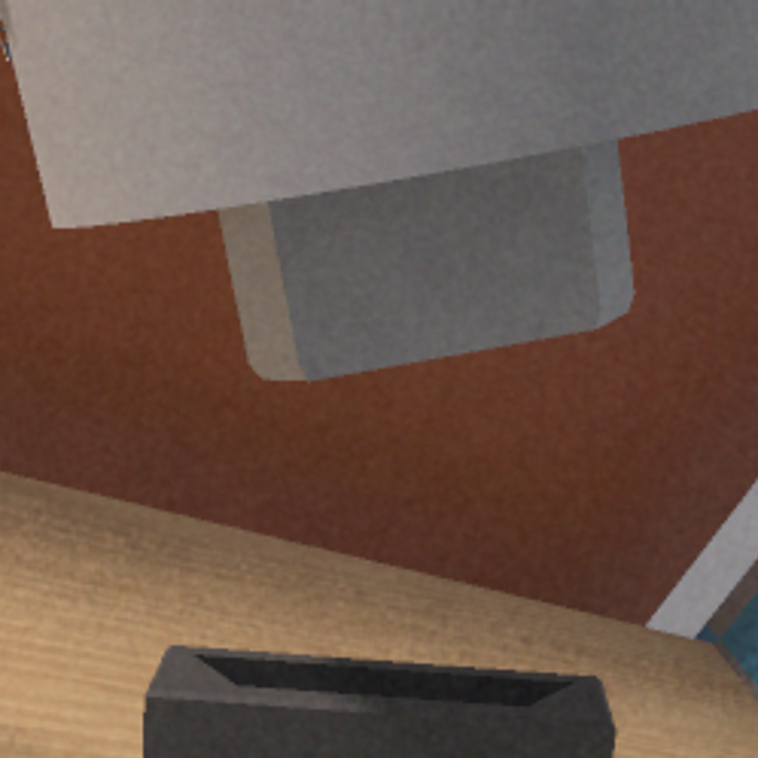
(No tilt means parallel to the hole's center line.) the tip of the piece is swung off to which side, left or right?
right

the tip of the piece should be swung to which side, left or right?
left

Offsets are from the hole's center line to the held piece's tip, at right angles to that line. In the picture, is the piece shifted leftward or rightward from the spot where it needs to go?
It's shifted rightward.

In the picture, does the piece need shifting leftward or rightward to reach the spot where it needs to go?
It needs shifting leftward.
